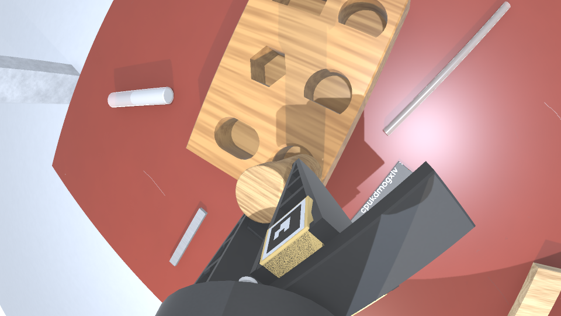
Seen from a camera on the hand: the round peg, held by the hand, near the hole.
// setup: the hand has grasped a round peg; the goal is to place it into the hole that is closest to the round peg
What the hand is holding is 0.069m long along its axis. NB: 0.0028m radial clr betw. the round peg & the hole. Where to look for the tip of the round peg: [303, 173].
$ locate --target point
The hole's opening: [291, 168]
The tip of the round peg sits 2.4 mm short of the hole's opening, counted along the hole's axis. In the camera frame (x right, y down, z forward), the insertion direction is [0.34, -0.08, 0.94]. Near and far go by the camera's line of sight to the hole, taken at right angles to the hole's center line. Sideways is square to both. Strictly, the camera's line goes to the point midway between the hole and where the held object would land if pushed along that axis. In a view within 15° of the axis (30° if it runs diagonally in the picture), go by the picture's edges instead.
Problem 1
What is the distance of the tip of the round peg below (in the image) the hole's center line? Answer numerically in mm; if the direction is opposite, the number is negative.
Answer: 6.3
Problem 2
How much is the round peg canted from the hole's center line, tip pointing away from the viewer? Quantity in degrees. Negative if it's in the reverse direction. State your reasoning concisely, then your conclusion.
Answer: If it were straight, the round peg would be seen about 17° from end-on
It's seen about 20° from end-on
Its back end leans 20 - 17 = 3° away from the viewer, so its tip points toward the viewer
=> -3
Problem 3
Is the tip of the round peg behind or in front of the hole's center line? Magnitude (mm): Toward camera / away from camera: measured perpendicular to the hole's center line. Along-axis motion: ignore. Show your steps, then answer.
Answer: Tip at [303, 173], hole at [291, 168]
Gap along the axis ≈ 2.4 mm
Pushed straight in, it lands at [304, 172]
Its miss has a component of 10.3 px toward the viewer
Scale that way ≈ 1.33 px/mm
Offset = 10.3 / 1.33 = 7.7 mm
=> 7.7 mm in front
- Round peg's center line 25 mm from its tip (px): [291, 179]
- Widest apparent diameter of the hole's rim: 46 px
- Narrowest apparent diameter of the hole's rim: 43 px
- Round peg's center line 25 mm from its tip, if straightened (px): [292, 178]
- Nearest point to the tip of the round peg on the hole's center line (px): [290, 169]
